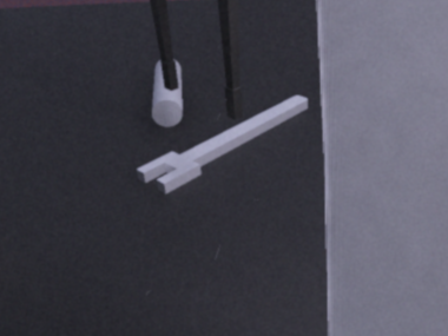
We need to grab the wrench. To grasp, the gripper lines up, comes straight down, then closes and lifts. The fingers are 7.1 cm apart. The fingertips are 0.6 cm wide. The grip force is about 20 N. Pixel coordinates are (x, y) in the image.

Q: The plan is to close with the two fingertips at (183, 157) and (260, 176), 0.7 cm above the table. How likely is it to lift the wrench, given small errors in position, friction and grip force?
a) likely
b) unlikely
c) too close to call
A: b
